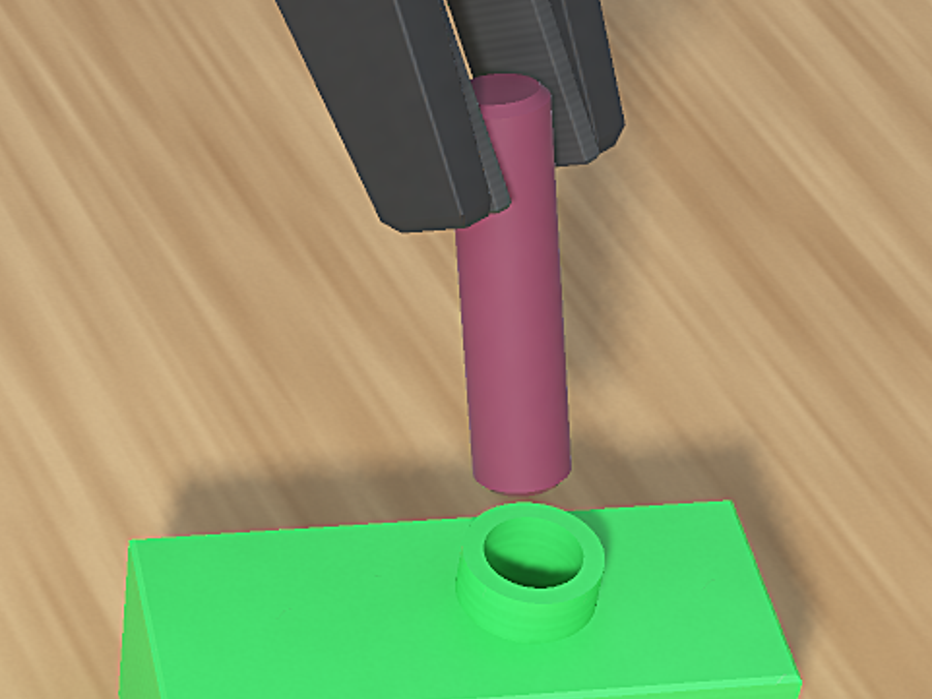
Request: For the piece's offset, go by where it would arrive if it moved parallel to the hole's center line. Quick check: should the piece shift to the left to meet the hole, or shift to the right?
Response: It should shift to the right.
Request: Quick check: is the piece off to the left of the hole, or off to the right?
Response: It's off to the left.
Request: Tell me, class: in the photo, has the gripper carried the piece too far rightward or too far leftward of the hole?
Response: It has carried it too far leftward.
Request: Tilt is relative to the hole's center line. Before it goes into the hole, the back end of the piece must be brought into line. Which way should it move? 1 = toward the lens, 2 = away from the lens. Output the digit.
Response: 1
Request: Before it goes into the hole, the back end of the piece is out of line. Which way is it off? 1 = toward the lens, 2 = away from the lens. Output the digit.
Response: 2
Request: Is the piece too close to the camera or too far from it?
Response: Too far
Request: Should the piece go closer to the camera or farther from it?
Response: Closer
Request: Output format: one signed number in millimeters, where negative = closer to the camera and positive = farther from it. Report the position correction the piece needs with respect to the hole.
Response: -2.1
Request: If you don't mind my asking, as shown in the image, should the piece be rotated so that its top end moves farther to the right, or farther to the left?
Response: Its top end should move 13° farther to the right.
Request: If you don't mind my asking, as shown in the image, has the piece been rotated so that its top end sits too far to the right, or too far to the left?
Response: Its top end sits 13° too far to the left.
